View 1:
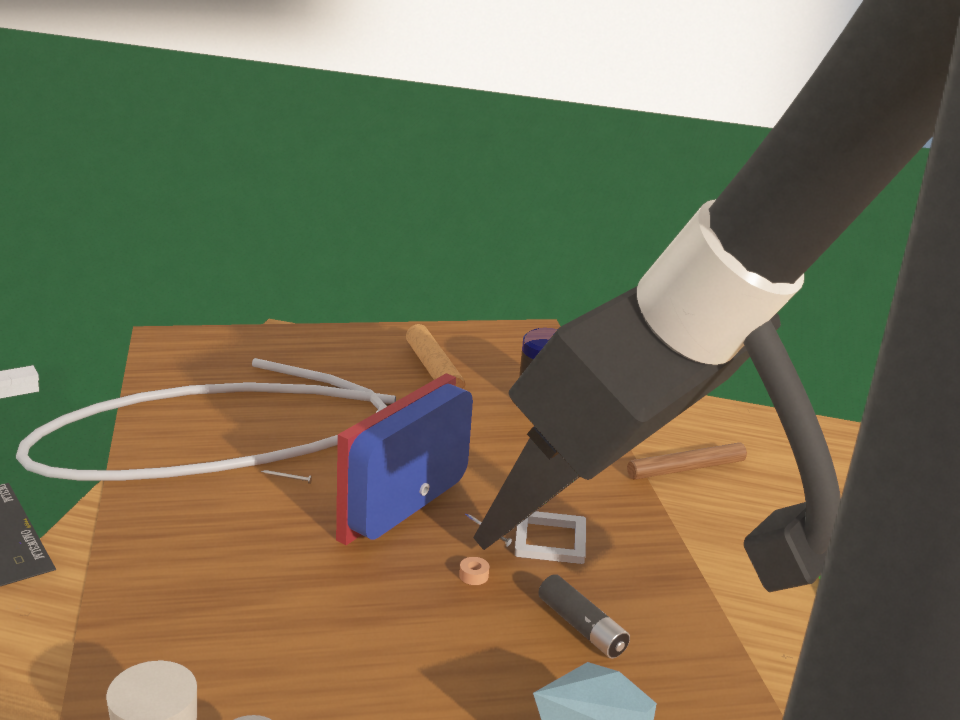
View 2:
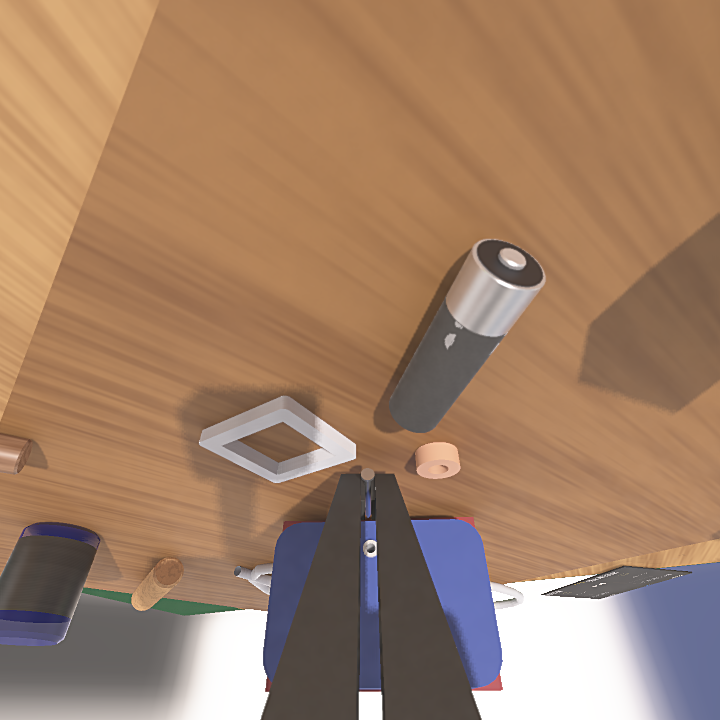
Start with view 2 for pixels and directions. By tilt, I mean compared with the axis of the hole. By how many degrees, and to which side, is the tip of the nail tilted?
3.0° to the left
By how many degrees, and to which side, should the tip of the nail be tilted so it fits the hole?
3.0° to the right
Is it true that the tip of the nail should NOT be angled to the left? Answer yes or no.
yes
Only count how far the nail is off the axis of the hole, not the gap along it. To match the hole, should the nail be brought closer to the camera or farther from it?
Closer
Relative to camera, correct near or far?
Near
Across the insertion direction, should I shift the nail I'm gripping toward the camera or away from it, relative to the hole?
I should shift it toward the camera.
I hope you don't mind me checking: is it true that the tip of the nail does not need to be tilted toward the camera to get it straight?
Yes
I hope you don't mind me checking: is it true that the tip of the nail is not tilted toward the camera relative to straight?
No
